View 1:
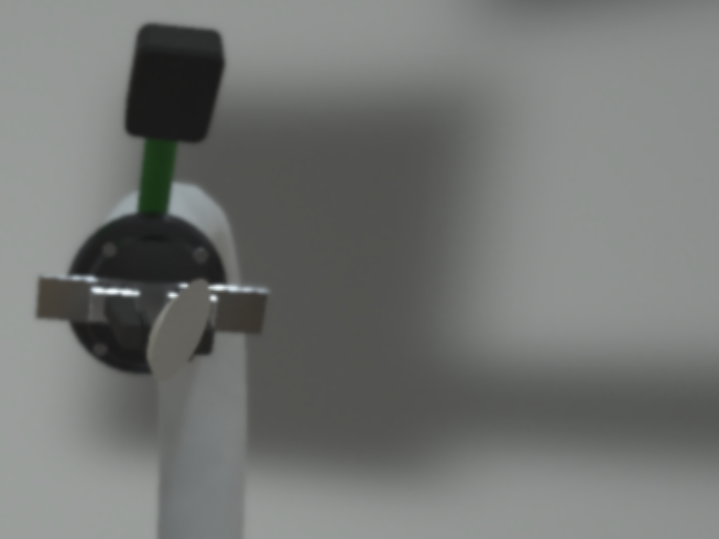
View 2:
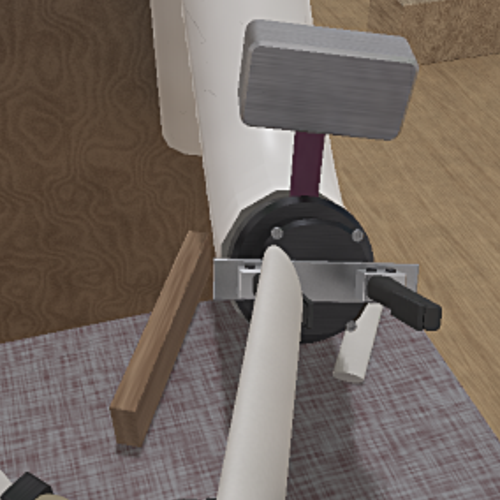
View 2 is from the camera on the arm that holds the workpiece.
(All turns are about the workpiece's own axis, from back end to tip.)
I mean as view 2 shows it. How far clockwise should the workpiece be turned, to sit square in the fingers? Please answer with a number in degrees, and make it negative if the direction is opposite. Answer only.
18
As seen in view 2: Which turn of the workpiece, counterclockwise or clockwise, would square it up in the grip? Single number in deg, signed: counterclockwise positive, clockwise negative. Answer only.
-18
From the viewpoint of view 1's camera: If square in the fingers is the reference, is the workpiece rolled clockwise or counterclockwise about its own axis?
Clockwise
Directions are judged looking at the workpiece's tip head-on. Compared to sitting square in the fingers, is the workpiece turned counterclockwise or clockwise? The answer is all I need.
Clockwise
